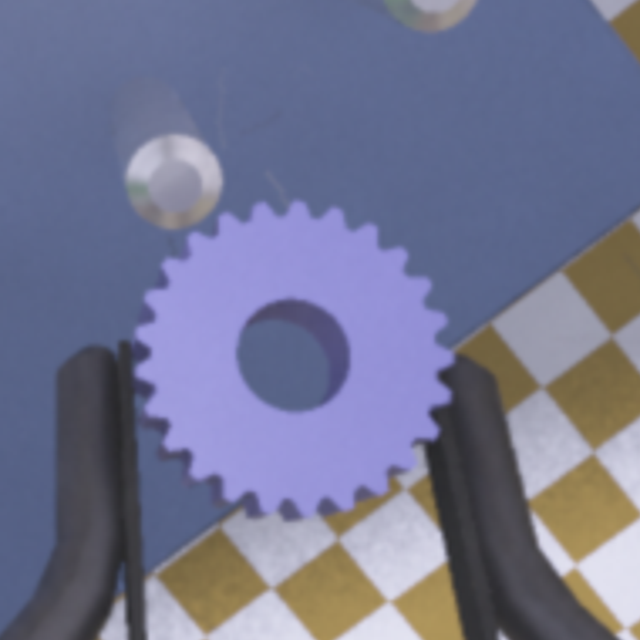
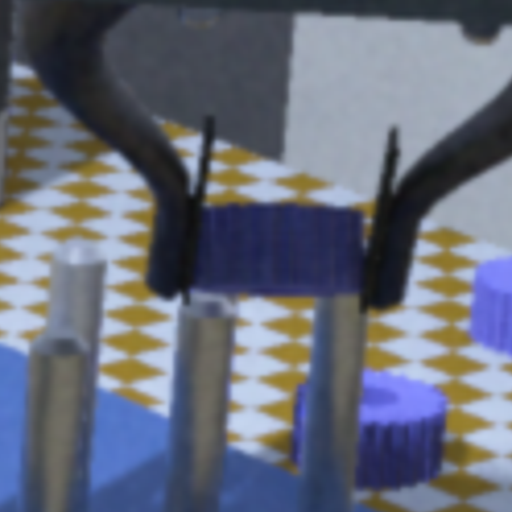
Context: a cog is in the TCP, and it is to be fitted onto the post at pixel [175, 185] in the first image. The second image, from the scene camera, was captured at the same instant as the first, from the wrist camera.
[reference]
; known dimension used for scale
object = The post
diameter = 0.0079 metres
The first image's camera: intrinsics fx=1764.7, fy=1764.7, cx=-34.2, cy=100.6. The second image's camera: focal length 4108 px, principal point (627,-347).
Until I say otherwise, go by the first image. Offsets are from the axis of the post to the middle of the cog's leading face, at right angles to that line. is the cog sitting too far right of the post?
yes

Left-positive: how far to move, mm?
7.8 mm

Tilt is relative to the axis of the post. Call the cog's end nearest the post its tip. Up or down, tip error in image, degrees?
Down 23°

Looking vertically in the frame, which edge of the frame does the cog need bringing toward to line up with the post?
The top edge

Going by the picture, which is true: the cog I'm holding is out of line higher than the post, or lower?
lower

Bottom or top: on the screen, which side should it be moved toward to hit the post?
top
